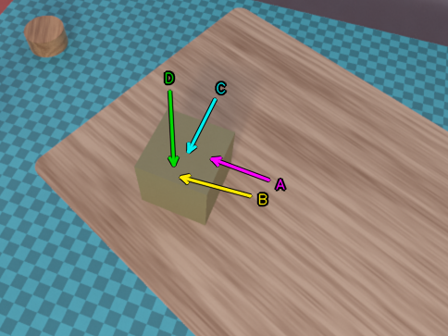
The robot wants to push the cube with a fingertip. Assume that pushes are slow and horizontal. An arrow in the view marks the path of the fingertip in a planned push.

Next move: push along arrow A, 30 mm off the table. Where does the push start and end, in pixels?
From (268, 180) to (212, 159)

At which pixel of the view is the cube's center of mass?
(186, 167)

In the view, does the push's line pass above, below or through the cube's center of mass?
Above it

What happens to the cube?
It slides, and turns counterclockwise by about 20° (seen from above).
